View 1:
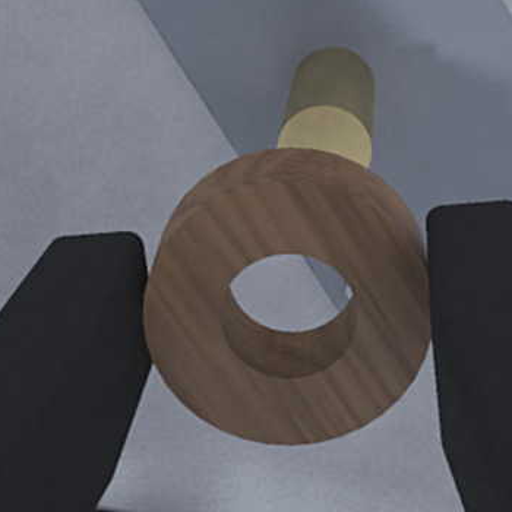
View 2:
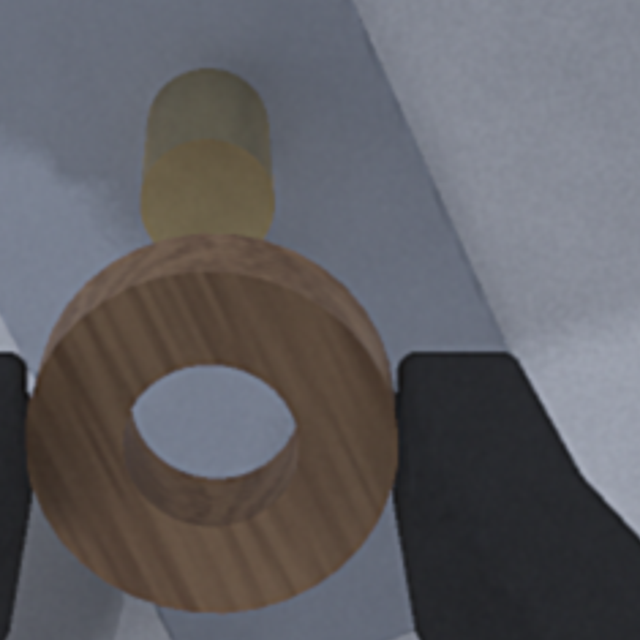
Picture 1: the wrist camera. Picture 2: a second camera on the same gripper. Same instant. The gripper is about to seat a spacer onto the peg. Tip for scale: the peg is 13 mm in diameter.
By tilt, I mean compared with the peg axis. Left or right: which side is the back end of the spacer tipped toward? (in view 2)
Left
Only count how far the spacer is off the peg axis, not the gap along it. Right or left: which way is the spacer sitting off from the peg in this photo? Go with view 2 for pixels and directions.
right
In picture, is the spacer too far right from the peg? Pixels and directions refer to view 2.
Yes
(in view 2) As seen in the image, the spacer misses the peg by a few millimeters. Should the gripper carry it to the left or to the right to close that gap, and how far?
To the left, 0.7 mm
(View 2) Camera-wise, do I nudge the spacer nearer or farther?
nearer
